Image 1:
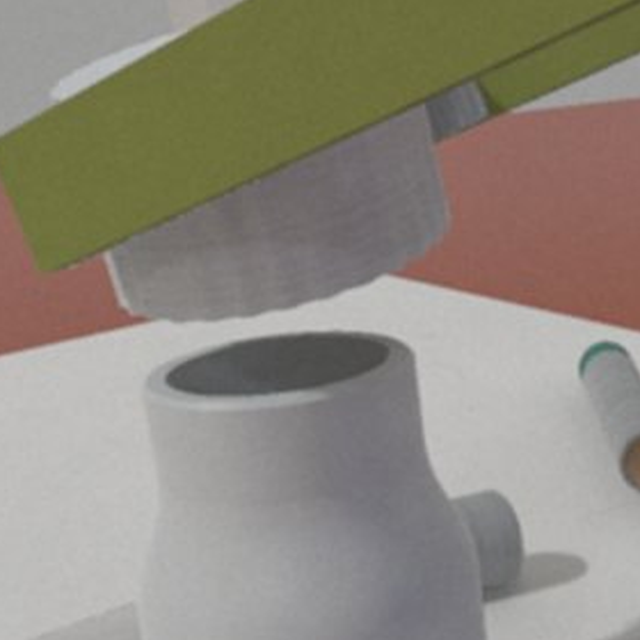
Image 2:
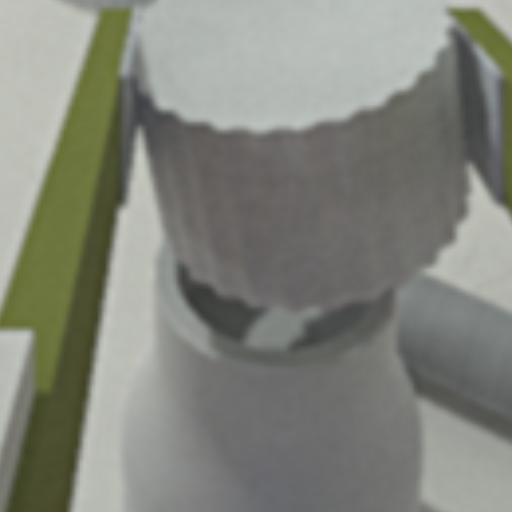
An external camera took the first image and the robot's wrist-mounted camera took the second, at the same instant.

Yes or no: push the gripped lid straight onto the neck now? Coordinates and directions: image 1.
No. Tilt the gripped lid's rear end 7.5° right and 6.2° to the far side, pivoting on its leading end. Move the gripped lid 3 mm left and 4 mm to the near side. Then guide it straight on.

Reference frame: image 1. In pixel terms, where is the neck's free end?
(278, 364)

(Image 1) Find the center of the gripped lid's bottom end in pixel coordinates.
(285, 254)

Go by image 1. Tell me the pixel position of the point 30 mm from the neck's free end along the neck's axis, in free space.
(241, 115)

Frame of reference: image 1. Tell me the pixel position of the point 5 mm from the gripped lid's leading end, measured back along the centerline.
(274, 215)

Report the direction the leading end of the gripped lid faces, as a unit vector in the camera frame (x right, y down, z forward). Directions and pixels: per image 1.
[0.19, 0.86, 0.47]

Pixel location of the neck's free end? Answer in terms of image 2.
(275, 266)

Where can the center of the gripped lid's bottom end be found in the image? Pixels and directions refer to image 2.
(313, 188)

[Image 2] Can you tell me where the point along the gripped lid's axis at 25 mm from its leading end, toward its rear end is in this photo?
(285, 26)

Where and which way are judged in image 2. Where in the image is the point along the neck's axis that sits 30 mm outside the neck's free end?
(280, 80)

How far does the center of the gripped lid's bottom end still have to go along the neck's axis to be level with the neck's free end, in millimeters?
13 mm

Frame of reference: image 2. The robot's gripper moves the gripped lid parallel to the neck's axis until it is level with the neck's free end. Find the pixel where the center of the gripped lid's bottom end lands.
(310, 263)

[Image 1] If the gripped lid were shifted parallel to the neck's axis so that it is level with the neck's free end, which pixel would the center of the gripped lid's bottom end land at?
(299, 353)
